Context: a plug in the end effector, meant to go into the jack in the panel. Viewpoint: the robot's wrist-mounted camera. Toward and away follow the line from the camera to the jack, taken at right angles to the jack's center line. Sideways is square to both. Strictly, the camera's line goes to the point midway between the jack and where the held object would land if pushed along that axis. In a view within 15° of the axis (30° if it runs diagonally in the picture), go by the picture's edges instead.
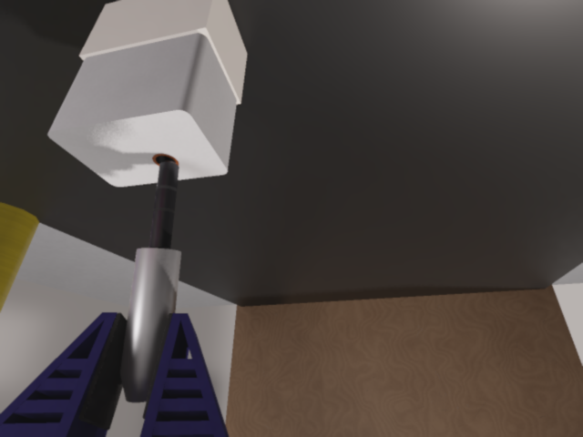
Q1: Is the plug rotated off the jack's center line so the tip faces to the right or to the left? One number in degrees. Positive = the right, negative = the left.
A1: -6
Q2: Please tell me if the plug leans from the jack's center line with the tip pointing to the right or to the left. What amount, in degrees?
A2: Left, 6 degrees
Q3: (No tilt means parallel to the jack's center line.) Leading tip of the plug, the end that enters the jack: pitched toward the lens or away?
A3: Toward the lens
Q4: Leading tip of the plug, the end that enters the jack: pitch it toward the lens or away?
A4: Away
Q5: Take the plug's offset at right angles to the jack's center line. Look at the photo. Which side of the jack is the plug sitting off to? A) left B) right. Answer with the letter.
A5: B
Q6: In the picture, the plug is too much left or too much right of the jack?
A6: Too much right
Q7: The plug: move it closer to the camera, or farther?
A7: Farther
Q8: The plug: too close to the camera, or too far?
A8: Too close
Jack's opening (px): [165, 161]
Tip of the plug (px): [169, 163]
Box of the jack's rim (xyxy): [155, 155, 176, 167]
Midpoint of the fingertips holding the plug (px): [152, 324]
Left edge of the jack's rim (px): [155, 158]
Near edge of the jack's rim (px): [167, 156]
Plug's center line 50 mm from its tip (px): [151, 317]
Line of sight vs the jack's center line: 56 degrees
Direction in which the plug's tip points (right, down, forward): [0.01, -0.97, 0.24]
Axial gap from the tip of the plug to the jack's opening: 1.7 mm
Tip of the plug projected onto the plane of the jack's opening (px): [170, 159]
